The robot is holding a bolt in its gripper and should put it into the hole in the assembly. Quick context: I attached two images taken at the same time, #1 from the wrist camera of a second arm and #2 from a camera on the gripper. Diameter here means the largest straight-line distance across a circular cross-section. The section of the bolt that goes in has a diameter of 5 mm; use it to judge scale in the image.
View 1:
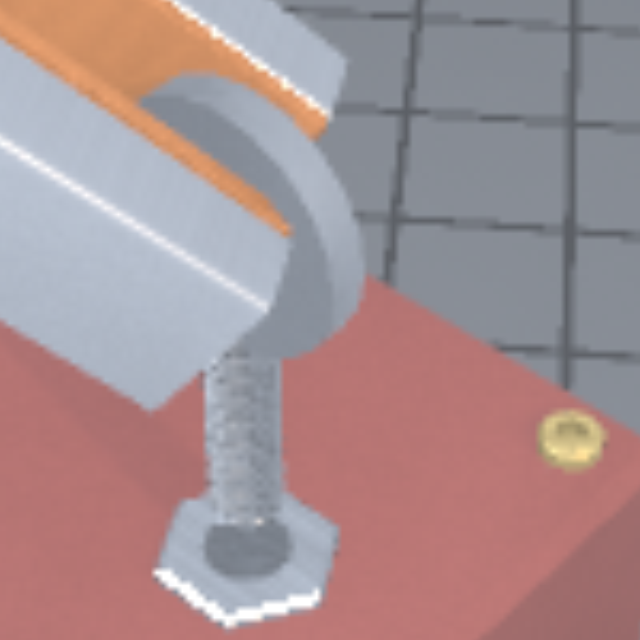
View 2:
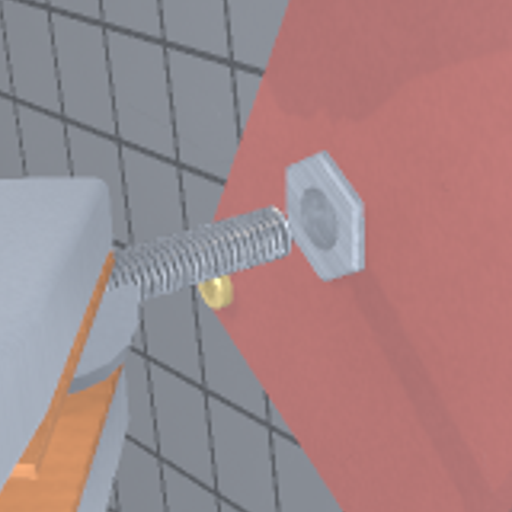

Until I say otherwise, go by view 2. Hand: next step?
It's lined up and straight, so push it straight in.
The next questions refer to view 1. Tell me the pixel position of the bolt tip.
(246, 501)
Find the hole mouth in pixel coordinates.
(247, 546)
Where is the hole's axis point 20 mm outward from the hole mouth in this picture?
(240, 329)
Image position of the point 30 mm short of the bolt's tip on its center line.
(233, 140)
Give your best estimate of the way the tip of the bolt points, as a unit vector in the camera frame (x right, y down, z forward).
[0.04, 0.69, 0.72]
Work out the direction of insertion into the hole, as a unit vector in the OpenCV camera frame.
[0.04, 0.69, 0.72]
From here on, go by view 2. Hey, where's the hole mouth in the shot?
(318, 219)
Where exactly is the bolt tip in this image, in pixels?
(278, 231)
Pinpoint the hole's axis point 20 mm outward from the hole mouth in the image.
(126, 276)
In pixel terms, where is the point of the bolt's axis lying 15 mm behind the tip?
(132, 275)
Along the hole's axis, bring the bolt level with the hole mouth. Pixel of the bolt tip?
(318, 219)
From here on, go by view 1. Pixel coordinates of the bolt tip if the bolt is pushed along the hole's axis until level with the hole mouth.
(247, 546)
